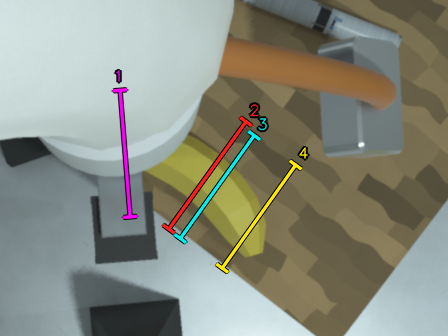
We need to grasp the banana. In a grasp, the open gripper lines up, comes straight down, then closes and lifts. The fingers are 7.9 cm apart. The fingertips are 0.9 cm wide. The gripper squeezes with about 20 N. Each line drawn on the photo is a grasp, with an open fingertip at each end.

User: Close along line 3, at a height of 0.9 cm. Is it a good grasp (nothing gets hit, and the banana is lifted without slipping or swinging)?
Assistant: Yes.
